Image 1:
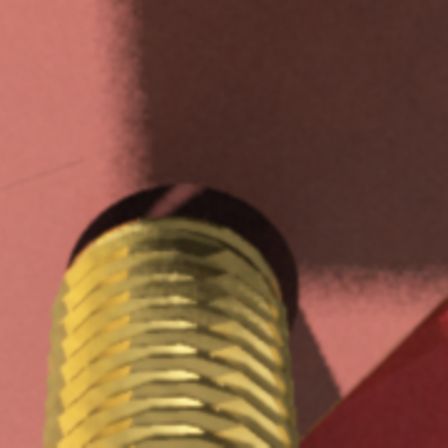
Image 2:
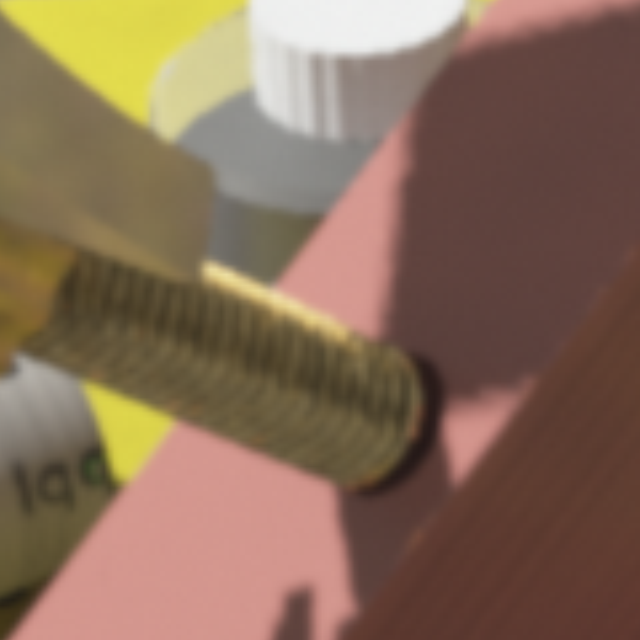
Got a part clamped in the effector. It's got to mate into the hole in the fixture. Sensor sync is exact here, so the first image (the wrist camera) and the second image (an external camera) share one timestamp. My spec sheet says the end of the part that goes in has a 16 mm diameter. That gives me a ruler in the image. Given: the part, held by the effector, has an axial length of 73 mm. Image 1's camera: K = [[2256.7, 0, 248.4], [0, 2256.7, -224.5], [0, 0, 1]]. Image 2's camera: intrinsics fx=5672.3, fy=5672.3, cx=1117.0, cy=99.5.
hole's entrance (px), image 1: (182, 291)
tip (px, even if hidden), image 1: (169, 309)
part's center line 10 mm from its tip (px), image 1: (170, 401)
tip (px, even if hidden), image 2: (366, 417)
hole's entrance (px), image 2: (387, 424)
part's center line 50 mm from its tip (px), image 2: (32, 273)
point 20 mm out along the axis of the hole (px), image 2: (255, 355)
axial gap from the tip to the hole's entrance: 2.5 mm
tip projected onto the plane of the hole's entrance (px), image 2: (382, 426)
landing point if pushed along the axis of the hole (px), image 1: (170, 291)

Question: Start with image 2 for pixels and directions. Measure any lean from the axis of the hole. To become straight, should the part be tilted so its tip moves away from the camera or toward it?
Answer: It should be tilted so its tip moves toward the camera.

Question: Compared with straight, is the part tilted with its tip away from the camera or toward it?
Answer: It's tilted with its tip away from the camera.

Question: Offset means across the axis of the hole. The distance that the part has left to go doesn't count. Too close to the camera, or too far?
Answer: Too far.

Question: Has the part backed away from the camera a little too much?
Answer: Yes

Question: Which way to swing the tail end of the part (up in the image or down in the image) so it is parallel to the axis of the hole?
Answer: up

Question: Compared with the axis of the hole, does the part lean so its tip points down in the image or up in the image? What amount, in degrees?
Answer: up, 3°

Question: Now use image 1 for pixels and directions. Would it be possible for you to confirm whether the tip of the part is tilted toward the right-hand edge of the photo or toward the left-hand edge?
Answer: It is tilted toward the left-hand edge.

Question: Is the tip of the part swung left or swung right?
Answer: It's swung left.
